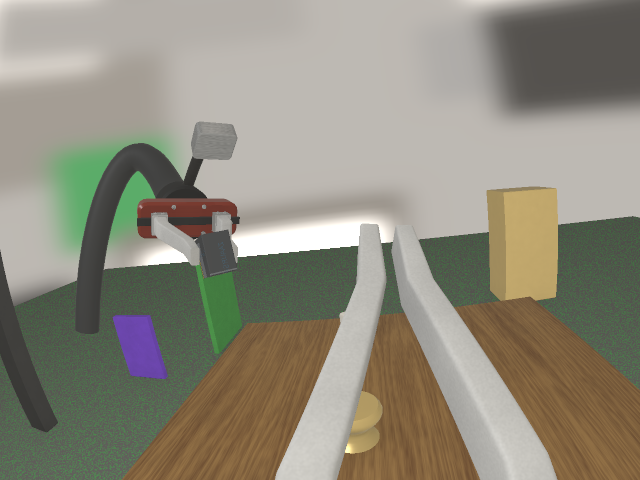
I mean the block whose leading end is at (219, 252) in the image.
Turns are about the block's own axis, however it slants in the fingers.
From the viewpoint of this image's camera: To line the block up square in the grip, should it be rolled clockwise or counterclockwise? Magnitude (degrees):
clockwise, 9.2°
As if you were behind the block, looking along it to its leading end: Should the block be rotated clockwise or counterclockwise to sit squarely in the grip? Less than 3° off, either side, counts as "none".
counterclockwise
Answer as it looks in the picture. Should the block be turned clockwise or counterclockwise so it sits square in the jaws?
clockwise
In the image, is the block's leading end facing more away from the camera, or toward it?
toward
